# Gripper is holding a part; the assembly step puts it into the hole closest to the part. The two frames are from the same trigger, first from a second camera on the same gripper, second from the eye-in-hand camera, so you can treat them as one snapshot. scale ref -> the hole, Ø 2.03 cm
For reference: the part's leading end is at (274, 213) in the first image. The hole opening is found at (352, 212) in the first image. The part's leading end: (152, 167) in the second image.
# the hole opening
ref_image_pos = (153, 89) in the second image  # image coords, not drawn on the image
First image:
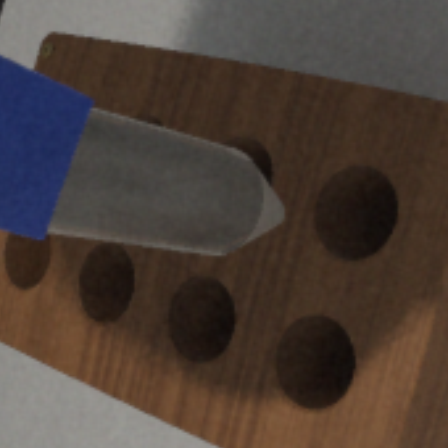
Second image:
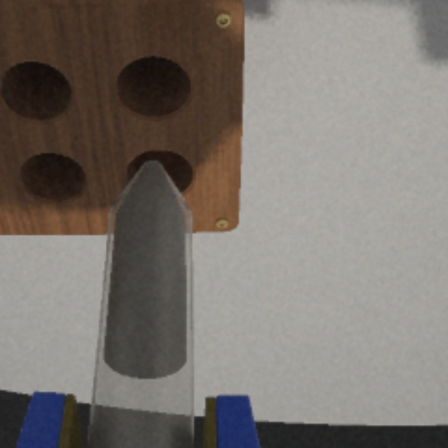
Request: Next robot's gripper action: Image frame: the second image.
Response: Shift the part 3.9 mm towards the camera. Then slide it straight in.
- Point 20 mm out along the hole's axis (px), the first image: (300, 198)
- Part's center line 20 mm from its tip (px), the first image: (207, 198)
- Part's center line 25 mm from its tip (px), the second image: (149, 245)
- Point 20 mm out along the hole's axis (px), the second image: (151, 137)
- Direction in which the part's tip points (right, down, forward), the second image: [0.05, -0.59, 0.80]
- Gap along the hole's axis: 26.8 mm
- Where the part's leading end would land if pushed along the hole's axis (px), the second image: (154, 100)
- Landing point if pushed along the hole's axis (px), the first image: (348, 230)
